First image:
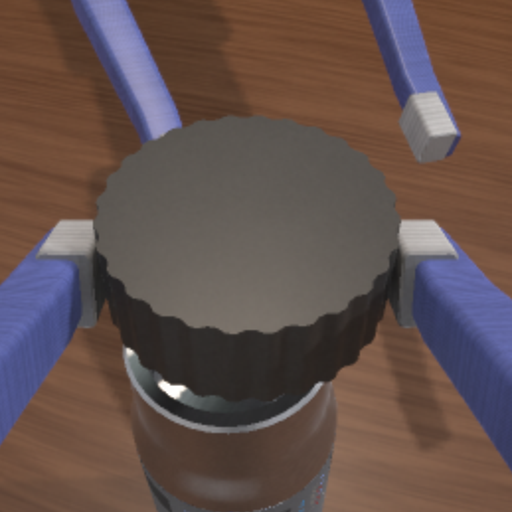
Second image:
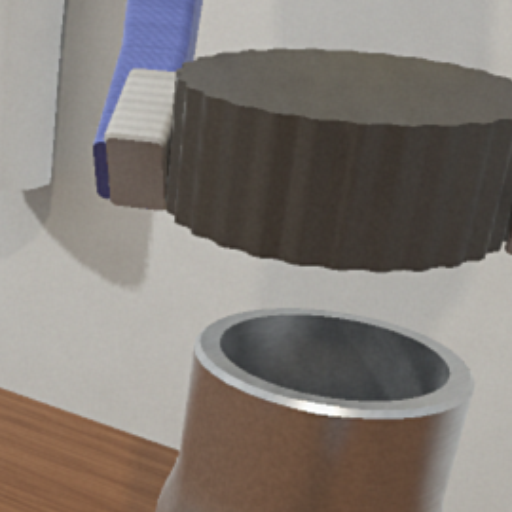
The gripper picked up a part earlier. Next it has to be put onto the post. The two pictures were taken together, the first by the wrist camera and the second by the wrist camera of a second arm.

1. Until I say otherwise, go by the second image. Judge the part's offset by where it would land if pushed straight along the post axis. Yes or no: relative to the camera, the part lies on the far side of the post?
Yes
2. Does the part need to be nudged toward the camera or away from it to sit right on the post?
Toward it
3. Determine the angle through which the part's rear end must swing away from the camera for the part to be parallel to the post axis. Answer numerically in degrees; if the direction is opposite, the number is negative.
+2
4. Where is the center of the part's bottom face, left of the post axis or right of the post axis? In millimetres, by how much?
left, 4.1 mm
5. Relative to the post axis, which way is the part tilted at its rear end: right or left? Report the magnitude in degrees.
left, 1 degree
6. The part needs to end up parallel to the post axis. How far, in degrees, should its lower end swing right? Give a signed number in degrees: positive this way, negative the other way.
-1
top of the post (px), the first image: [228, 335]
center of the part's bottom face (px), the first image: [247, 283]
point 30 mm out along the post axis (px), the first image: [221, 239]
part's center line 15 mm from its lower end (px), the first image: [247, 225]
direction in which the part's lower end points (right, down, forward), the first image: [0.00, 0.71, 0.71]
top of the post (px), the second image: [333, 354]
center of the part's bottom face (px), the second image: [332, 213]
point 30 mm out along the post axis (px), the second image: [373, 157]
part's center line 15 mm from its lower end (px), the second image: [350, 109]
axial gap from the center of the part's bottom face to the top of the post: 20.8 mm
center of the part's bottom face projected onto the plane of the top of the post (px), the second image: [308, 344]
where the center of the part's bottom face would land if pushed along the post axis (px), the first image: [249, 345]
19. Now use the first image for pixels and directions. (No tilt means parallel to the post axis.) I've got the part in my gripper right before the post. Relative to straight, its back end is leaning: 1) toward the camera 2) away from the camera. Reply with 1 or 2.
2
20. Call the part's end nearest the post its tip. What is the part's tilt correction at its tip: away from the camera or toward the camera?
The tip needs 2° away from the camera.
